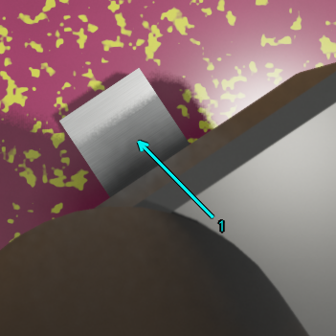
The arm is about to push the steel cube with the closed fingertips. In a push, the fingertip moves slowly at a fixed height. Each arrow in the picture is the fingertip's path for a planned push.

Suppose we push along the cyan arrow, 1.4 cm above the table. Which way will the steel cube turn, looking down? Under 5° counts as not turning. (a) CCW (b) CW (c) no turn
c
